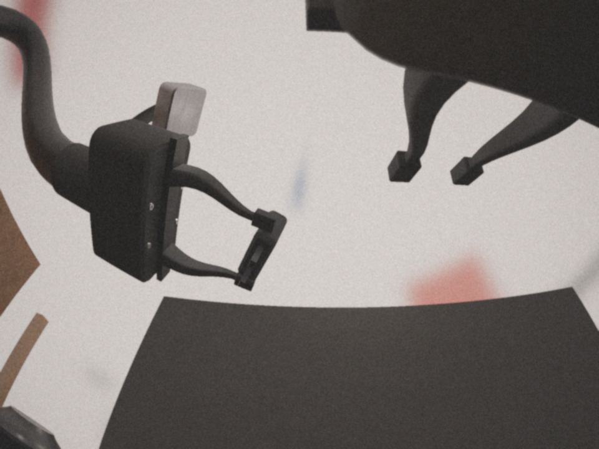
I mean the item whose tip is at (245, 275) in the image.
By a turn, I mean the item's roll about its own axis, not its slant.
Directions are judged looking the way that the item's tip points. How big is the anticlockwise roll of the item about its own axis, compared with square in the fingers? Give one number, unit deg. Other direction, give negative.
7.9
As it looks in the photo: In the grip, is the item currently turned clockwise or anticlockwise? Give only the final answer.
Clockwise
